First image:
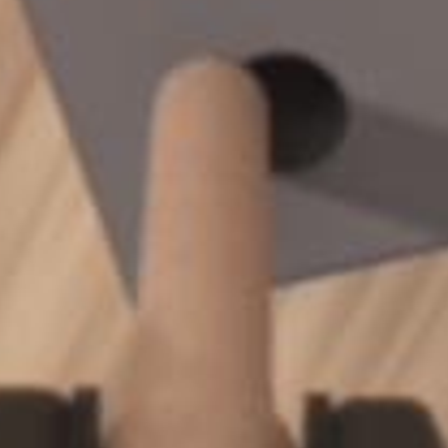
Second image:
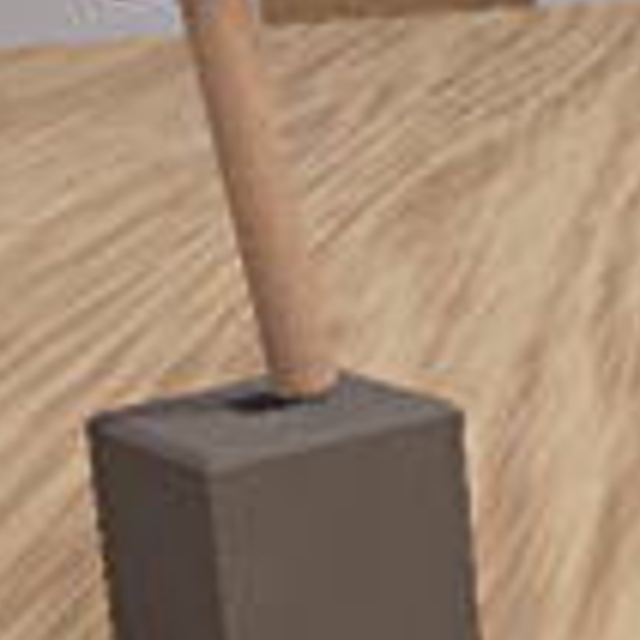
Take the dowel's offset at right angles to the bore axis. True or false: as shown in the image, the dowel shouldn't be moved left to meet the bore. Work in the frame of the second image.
False
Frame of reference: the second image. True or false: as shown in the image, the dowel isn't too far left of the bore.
True
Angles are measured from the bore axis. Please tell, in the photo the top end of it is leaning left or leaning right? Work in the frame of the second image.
left
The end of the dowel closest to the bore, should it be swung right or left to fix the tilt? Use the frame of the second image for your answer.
It should be swung left.
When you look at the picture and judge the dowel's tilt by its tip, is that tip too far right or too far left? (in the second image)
The tip is too far right.
